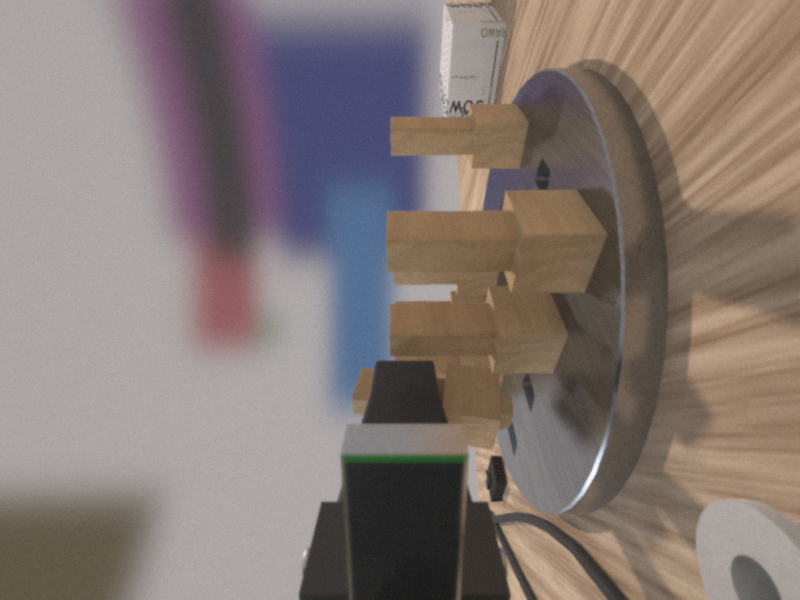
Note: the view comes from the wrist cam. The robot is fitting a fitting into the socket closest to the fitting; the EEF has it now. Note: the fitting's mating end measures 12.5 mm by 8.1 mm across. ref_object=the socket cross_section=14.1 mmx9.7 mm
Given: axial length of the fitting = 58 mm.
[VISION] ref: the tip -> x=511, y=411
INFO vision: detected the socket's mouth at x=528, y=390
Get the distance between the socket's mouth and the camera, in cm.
16.7 cm
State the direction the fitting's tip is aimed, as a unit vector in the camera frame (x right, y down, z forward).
[0.99, 0.10, -0.12]
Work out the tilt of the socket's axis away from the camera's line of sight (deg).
73°
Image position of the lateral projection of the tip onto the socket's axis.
x=506, y=390
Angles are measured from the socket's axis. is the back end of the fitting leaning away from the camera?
yes
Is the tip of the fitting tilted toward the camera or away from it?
toward
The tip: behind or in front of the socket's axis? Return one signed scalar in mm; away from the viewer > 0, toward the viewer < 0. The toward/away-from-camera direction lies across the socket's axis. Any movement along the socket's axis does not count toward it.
-5.6
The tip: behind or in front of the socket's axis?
in front
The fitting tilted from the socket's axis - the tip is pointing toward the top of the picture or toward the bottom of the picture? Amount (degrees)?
down, 8°
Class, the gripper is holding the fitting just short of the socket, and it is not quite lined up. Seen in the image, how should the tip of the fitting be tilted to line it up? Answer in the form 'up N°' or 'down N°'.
up 8°
